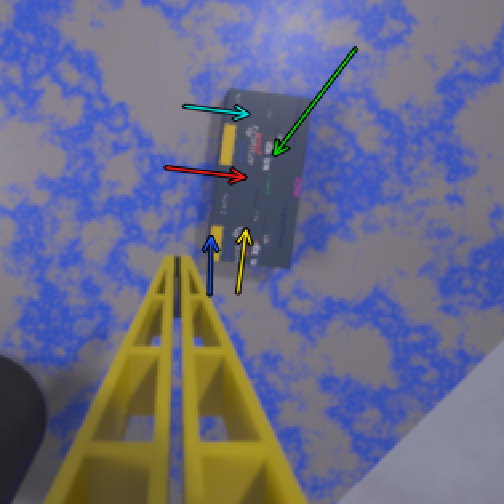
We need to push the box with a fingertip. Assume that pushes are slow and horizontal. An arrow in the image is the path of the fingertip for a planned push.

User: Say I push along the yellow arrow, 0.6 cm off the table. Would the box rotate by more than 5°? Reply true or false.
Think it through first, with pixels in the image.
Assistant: The push goes from (237, 292) to (245, 230).
In the image, it goes mostly up.
The center of mass is at (255, 178).
The push's line passes through the center of mass.
Pushing up, through the center of mass, slides it with almost no turn.
Answer: false
